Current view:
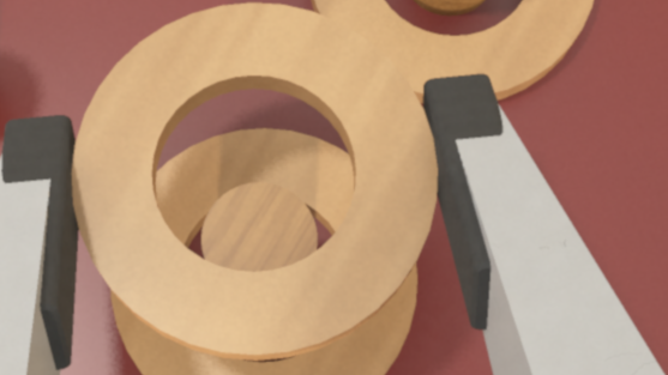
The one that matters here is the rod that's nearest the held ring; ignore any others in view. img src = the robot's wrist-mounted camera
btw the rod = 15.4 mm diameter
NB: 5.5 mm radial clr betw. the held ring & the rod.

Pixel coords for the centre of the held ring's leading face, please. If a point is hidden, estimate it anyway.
[254, 182]
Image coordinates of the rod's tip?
[259, 238]
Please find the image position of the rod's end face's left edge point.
[201, 239]
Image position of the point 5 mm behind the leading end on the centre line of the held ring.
[253, 171]
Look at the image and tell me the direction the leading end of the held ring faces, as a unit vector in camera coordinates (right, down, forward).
[0.04, 0.31, 0.95]
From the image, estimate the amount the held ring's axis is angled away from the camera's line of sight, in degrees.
16°
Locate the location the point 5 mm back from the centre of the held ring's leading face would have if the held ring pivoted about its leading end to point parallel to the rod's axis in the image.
[253, 172]
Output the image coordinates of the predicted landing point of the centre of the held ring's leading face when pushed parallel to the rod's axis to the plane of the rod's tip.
[254, 183]
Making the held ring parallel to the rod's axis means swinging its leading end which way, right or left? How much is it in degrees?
0°
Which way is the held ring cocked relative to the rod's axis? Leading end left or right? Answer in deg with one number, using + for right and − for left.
0
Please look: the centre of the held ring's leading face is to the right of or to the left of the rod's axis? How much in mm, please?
Left, 0.6 mm
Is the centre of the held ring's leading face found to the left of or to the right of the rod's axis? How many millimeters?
Left, 0.6 mm
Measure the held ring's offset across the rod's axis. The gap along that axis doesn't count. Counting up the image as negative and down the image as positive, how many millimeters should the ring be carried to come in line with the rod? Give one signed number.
+7.5 mm
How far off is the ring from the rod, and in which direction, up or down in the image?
7.5 mm up
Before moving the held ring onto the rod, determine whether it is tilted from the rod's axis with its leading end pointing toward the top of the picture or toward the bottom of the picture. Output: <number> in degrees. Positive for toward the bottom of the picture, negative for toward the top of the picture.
2
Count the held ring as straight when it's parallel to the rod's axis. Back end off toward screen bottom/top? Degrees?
Toward screen top, 2°
